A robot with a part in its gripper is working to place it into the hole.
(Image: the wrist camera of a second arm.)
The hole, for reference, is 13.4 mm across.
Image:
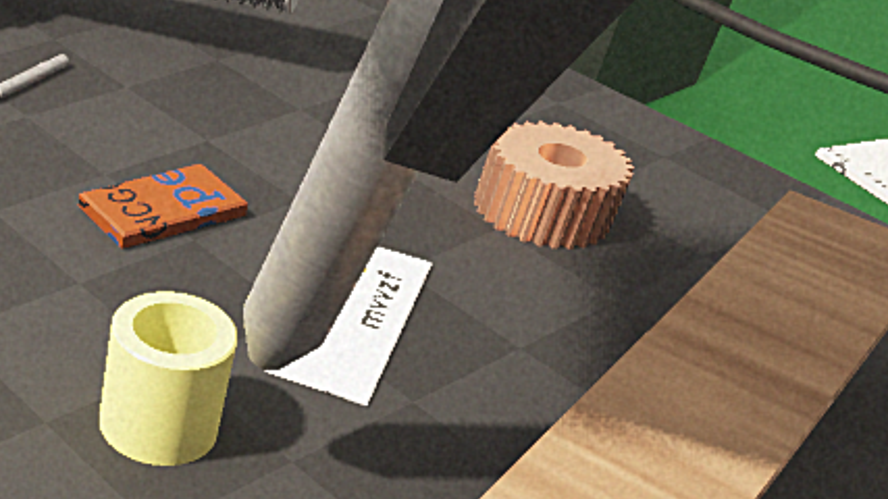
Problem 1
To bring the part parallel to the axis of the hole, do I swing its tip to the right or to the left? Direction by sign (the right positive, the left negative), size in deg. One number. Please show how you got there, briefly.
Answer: Tip at (267, 356)
30 mm back along its center line: (343, 207)
If it were straight, that would be at (307, 185)
The difference has a component of 39.2 px to the right
At about 7.54 px/mm, that's 39.2 / 7.54 = 5.2 mm
Its tail end leans asin(5.2 / 30) = 10° that way, so its tip points to the left
Answer: 10

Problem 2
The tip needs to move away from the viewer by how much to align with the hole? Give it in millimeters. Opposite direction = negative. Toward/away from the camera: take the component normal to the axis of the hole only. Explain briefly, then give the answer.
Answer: Tip at (267, 356), hole at (175, 327)
Gap along the axis ≈ 1.7 mm
Pushed straight in, it lands at (265, 365)
Its miss has a component of 19.7 px toward the viewer
Scale that way ≈ 3.91 px/mm
Offset = 19.7 / 3.91 = 5.0 mm
Answer: 5.0

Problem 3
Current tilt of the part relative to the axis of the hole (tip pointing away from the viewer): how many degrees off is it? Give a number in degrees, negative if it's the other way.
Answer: 6

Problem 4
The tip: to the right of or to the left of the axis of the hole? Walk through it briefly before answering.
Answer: Tip at (267, 356), hole at (175, 327)
Gap along the axis ≈ 1.7 mm
Pushed straight in, it lands at (265, 365)
Its miss has a component of 95.8 px to the right
Scale that way ≈ 6.54 px/mm
Offset = 95.8 / 6.54 = 14.6 mm
Answer: Right
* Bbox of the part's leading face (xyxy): [248, 342, 286, 371]
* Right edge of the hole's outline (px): (217, 335)
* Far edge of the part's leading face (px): (269, 343)
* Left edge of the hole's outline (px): (133, 319)
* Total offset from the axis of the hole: 15.5 mm
